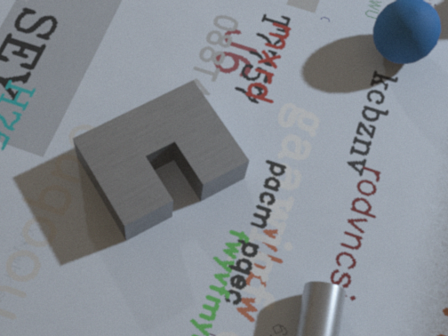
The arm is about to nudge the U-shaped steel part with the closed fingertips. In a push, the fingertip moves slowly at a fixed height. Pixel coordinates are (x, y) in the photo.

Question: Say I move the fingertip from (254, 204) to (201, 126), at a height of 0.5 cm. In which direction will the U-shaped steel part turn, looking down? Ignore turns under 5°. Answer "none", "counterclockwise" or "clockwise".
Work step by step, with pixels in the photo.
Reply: In the photo, it goes mostly up.
The center of mass is at (158, 156). Projected to the push's height, it's at (158, 161).
The push's line passes right of the center of mass.
Pushing up, right of the center of mass, turns it counterclockwise.
Answer: counterclockwise
